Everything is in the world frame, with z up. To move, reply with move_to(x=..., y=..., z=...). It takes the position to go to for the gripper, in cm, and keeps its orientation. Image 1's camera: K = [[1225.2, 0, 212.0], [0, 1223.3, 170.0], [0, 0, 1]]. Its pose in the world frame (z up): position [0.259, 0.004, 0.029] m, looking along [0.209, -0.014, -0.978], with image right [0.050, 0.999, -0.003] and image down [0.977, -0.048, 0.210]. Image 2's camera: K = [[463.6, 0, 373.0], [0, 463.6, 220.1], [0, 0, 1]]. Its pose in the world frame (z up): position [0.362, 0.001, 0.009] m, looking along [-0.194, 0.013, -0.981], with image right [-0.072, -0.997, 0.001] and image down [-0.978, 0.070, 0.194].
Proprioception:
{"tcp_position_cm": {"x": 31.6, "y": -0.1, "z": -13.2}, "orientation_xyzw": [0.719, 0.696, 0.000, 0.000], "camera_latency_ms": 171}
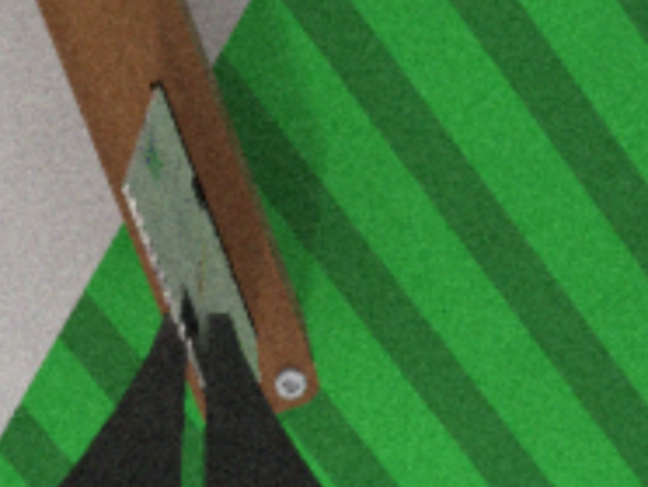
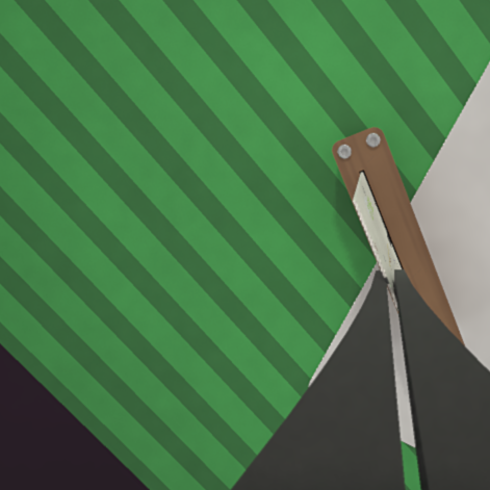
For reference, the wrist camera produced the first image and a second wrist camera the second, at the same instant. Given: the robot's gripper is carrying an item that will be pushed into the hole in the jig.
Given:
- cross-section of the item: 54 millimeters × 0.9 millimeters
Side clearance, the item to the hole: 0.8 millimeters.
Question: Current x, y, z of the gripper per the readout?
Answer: {"x": 31.6, "y": -0.1, "z": -13.2}
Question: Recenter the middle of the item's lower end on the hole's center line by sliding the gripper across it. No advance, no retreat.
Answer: move_to(x=31.6, y=-0.1, z=-13.2)
